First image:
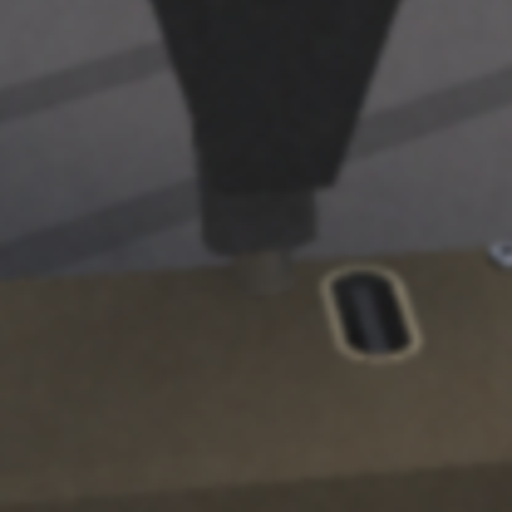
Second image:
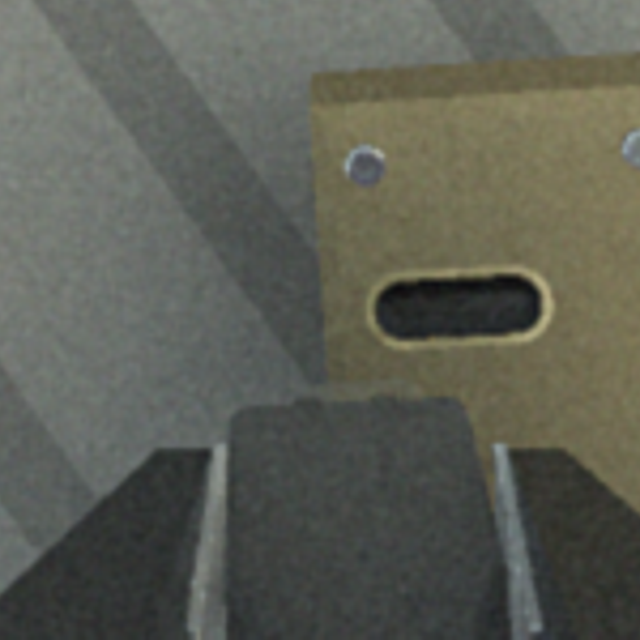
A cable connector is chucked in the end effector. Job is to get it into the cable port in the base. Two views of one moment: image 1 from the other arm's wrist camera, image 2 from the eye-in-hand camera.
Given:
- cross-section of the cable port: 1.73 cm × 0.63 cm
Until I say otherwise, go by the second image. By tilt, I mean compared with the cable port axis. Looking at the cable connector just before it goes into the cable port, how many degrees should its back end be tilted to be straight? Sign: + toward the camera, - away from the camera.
+5°

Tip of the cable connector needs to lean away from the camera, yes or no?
Yes

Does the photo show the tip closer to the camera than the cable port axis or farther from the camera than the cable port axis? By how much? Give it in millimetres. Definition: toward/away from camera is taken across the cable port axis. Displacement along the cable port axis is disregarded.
8.7 mm farther

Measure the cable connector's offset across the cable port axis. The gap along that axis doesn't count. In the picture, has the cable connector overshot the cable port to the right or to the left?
It has overshot to the left.

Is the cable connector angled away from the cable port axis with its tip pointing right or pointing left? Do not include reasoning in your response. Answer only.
Left

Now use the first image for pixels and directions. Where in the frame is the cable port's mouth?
(370, 312)

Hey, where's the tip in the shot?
(261, 253)

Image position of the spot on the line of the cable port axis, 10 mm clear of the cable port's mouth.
(371, 216)

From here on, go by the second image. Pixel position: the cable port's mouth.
(458, 307)

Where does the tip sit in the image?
(343, 407)

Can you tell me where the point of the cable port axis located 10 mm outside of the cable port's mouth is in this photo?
(468, 359)

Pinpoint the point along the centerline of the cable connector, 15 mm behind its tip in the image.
(356, 515)

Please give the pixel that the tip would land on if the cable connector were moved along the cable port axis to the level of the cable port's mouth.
(343, 402)

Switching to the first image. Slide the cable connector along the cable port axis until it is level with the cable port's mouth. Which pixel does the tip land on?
(261, 260)
